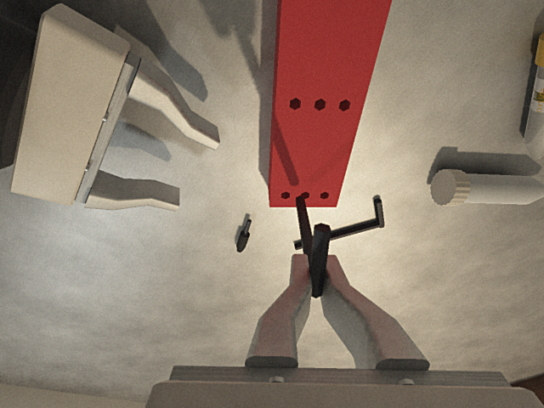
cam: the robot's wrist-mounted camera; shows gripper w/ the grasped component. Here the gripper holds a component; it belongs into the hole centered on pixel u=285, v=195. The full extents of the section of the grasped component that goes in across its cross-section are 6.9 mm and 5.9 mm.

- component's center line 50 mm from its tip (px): [307, 240]
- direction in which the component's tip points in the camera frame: [0.01, -0.45, 0.89]
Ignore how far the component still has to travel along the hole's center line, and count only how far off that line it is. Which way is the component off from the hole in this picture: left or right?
right
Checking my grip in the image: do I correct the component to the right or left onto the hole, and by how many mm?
Left, 9.5 mm
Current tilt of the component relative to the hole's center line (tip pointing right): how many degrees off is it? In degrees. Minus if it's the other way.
1
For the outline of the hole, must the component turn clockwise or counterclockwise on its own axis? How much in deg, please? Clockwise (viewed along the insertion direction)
Unclear from this view: somewhere between 8° clockwise and 24° counterclockwise. I'd look again from closer, or from another side.
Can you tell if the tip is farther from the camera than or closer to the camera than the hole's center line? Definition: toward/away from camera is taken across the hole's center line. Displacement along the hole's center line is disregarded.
closer
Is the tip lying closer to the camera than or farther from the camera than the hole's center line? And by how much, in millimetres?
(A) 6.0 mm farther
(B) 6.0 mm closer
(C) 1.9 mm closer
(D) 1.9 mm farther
C
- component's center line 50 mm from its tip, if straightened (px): [311, 256]
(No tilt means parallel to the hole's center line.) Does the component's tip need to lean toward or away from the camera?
It needs to lean toward the camera.
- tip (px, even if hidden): [299, 199]
